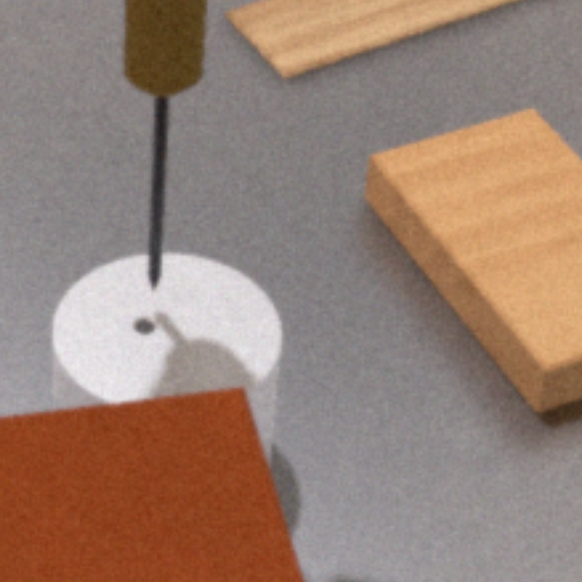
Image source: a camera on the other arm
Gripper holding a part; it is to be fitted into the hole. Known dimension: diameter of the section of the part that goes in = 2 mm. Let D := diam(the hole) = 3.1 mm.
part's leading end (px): (153, 291)
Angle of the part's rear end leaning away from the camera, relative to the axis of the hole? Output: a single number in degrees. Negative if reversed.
2.0
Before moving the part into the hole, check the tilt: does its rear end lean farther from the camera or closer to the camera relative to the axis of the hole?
farther
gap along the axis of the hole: 3 mm
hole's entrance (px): (144, 325)
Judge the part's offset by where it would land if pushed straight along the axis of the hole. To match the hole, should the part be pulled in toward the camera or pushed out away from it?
Pulled in
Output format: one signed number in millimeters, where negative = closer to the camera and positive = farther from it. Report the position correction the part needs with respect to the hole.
-4
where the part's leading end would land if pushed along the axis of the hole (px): (153, 307)
